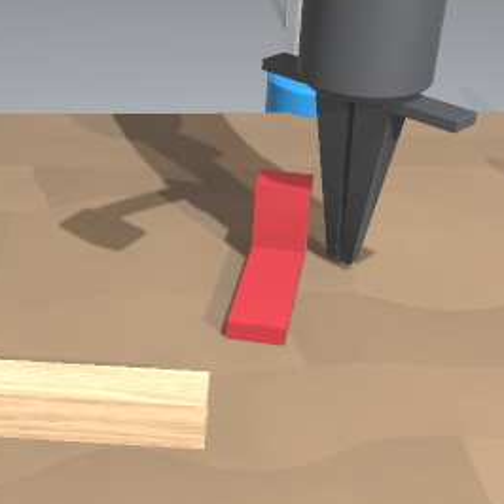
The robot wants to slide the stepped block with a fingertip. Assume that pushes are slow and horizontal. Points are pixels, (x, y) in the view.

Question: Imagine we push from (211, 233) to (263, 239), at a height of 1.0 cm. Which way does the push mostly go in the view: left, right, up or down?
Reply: right

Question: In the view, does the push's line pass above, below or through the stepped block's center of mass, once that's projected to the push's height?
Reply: Above it

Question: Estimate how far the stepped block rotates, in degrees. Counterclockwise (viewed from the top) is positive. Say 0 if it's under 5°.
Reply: -20
